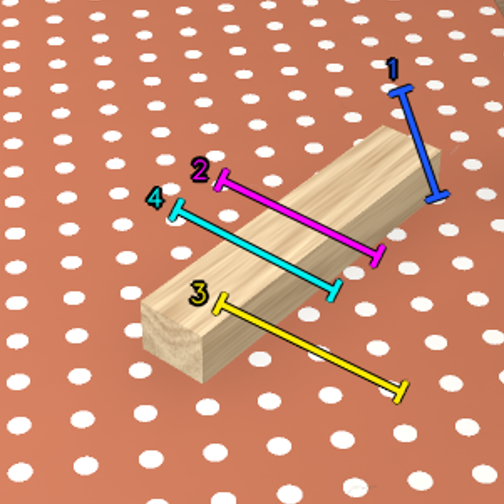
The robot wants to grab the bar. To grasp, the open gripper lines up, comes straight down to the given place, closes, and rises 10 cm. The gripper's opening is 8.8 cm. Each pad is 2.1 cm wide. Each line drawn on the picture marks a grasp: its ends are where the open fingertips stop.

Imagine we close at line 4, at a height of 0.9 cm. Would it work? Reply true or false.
true
